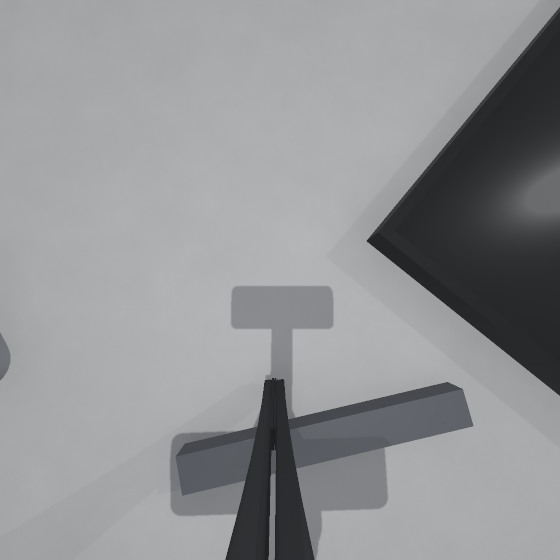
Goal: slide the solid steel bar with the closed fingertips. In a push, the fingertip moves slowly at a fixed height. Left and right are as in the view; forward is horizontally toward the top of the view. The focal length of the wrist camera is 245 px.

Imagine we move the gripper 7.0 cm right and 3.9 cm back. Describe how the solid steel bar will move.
It slides, and turns clockwise by about 15° (seen from above).
